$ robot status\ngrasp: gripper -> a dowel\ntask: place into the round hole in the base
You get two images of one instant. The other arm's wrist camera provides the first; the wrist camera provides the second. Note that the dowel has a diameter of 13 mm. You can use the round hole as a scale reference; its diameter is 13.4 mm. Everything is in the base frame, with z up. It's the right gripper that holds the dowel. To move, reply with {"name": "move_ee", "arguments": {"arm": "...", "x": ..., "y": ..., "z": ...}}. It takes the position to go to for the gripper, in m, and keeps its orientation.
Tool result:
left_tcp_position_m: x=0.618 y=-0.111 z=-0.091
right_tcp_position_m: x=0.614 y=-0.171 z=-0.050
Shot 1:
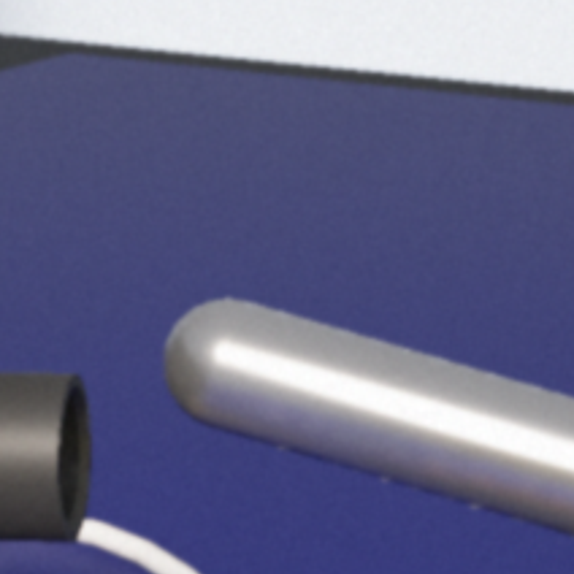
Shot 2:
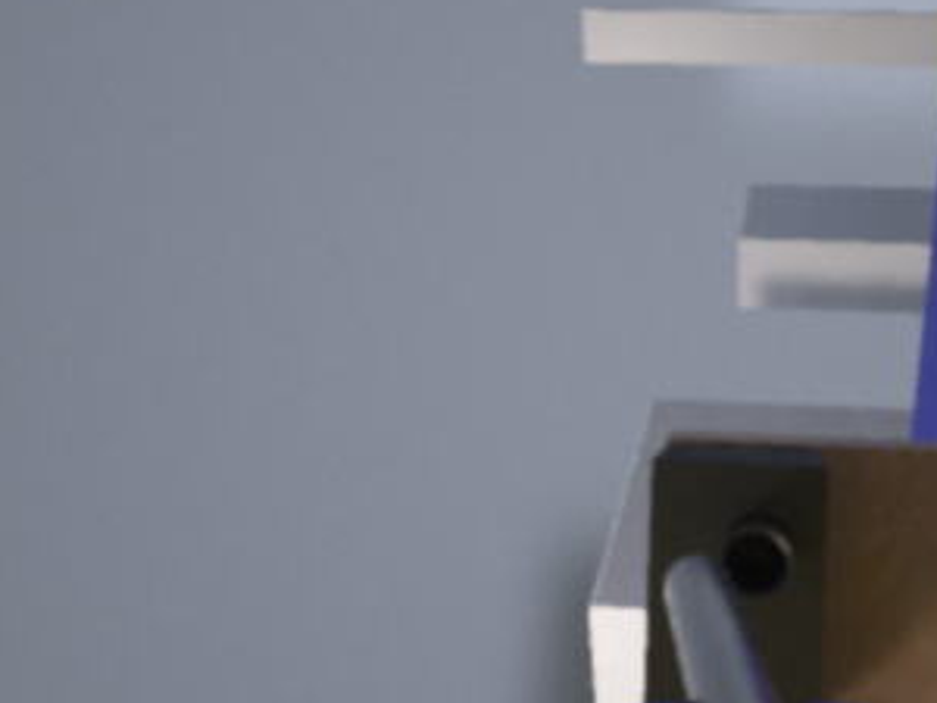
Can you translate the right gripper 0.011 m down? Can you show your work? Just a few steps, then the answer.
Now at x=0.614 y=-0.171 z=-0.050
Move by x=0.000 y=0.000 z=-0.011
x: 0.614 + 0.000 = 0.614
y: -0.171 + 0.000 = -0.171
z: -0.050 - 0.011 = -0.061
So: {"name": "move_ee", "arguments": {"arm": "right", "x": 0.614, "y": -0.171, "z": -0.061}}
